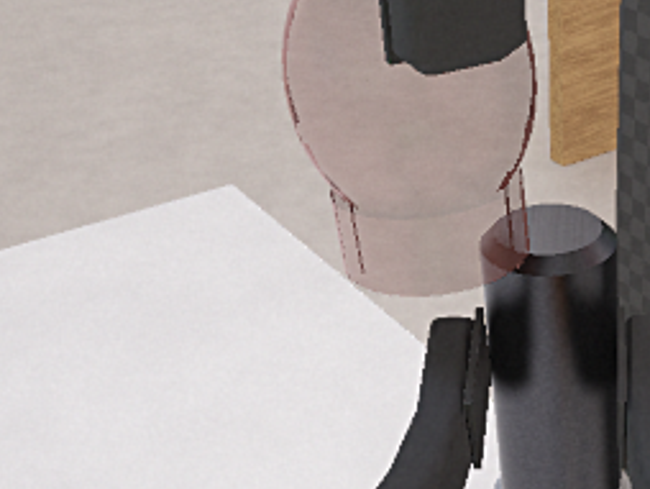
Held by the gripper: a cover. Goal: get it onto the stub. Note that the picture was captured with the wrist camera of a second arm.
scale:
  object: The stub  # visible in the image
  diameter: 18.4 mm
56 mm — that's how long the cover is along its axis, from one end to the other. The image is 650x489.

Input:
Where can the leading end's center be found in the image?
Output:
(437, 255)

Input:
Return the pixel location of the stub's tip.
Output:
(547, 228)

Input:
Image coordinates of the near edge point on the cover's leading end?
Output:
(436, 296)

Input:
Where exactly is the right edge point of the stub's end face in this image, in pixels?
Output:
(601, 224)

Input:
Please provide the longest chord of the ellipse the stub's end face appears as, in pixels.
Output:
109 px

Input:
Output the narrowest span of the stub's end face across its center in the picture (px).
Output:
51 px

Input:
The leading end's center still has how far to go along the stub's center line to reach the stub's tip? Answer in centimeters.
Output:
0.11 cm

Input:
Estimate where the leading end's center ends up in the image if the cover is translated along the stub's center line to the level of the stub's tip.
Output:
(438, 263)

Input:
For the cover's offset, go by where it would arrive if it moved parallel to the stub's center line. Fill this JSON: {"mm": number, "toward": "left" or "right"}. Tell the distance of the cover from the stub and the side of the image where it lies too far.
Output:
{"mm": 14.3, "toward": "left"}

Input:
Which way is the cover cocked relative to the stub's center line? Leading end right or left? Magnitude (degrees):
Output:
Right, 2 deg

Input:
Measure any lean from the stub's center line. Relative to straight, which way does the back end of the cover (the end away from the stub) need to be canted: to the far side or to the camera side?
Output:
Camera side

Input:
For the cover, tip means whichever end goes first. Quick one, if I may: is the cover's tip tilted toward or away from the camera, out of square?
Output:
Toward

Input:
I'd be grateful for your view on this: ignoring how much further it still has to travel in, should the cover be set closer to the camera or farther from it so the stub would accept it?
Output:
farther

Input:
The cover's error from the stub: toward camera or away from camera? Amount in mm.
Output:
Toward camera, 7.4 mm.

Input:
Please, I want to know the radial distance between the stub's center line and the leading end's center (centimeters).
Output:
1.61 cm

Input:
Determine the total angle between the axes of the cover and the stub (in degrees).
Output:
5 deg
